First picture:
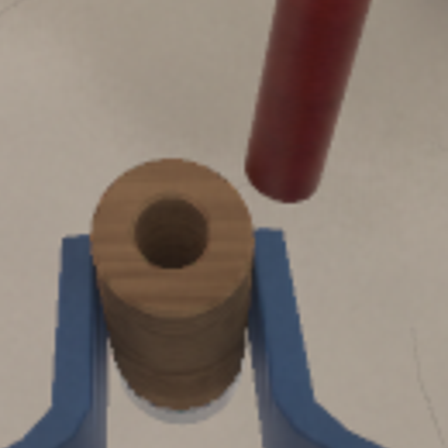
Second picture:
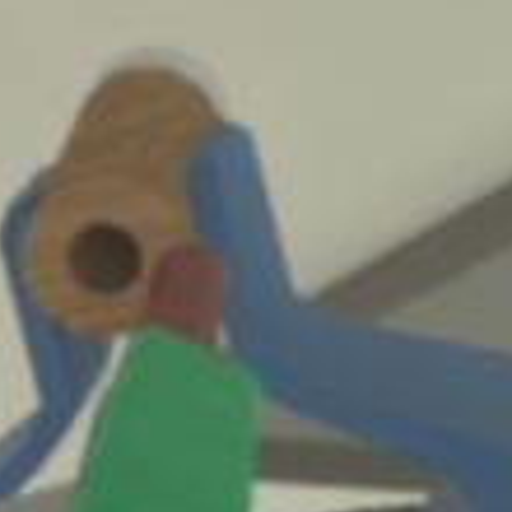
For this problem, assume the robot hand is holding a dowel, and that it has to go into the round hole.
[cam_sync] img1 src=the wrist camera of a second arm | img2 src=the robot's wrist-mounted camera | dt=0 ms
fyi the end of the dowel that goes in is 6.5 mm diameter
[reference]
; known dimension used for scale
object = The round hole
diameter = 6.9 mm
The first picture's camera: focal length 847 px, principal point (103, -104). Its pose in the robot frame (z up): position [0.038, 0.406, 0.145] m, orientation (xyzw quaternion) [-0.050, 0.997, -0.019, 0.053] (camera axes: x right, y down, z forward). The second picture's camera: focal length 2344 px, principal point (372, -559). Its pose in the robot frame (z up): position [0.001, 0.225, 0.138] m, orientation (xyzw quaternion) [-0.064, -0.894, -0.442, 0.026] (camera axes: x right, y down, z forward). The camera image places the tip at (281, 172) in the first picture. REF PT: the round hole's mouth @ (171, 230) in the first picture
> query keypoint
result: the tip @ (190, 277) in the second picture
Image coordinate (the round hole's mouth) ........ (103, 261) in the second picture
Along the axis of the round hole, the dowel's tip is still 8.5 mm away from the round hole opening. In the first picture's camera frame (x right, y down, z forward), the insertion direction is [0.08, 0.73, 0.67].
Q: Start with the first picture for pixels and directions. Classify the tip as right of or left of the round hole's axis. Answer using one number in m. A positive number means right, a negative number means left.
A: 0.0096

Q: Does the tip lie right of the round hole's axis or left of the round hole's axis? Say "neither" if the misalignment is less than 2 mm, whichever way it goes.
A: right

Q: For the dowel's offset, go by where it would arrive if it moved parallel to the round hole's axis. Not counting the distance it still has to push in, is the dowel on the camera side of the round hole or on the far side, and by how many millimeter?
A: On the far side, 1.9 mm.

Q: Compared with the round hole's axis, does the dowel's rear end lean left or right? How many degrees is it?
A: 5.3° right

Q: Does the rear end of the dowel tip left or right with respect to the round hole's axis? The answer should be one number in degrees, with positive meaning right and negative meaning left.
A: 5.3

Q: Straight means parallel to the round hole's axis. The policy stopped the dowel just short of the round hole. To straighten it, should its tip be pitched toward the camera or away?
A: Its tip should be pitched away from the camera.

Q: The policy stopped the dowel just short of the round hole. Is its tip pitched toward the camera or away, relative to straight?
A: Its tip is pitched toward the camera.
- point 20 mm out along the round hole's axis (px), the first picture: (163, 108)
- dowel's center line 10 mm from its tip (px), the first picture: (300, 93)
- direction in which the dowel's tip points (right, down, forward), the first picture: [-0.03, 0.81, 0.58]
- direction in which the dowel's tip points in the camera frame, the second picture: [0.00, 0.00, 1.00]
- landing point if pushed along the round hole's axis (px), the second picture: (204, 230)
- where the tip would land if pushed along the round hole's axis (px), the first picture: (276, 219)

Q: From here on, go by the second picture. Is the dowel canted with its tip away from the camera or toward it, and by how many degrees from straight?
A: Tip away from the camera, 9.4°

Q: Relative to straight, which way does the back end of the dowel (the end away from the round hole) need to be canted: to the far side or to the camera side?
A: Far side

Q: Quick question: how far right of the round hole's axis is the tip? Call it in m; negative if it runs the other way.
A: 0.0077

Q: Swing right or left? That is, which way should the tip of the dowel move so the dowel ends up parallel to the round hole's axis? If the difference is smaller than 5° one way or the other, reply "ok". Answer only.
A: ok
